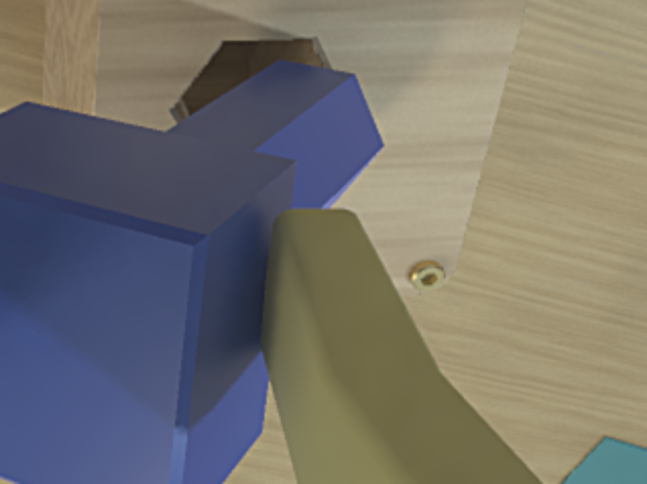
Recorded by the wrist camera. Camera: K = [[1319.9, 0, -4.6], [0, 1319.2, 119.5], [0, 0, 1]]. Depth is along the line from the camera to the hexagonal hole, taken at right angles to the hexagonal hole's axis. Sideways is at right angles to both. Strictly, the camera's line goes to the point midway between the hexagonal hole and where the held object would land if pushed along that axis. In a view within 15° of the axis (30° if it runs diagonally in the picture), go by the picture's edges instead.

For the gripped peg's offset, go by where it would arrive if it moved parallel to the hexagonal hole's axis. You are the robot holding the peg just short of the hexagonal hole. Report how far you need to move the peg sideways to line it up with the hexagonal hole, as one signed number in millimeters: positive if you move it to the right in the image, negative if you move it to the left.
-5 mm

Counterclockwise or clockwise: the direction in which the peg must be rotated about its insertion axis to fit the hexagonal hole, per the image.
clockwise

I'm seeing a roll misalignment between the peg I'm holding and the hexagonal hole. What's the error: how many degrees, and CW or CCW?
2° CCW

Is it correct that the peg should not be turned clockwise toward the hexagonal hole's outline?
No

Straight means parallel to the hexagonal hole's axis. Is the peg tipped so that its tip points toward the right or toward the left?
Its tip points toward the right.

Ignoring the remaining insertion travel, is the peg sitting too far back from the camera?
Yes.

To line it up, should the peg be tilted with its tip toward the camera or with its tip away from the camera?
Tilt it 32° with its tip toward the camera.
